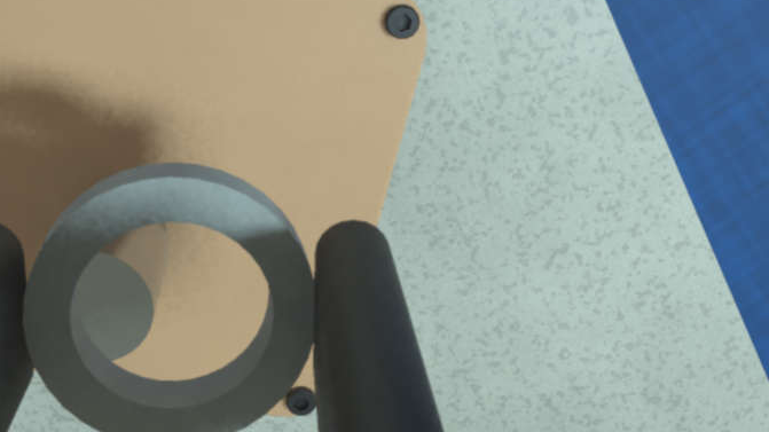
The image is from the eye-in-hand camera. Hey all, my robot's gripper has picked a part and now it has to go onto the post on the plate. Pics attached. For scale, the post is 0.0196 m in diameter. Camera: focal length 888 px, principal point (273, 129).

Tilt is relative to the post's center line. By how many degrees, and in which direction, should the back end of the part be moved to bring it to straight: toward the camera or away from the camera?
5°, away from the camera

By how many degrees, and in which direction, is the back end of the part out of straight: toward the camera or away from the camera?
5°, toward the camera

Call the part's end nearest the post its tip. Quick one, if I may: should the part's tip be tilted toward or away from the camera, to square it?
Toward

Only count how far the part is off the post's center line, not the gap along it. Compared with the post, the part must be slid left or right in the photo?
Left

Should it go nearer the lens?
No

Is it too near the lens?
Yes

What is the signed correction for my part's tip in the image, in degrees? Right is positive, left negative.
4°

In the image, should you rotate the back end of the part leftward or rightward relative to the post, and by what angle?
Leftward, 4°
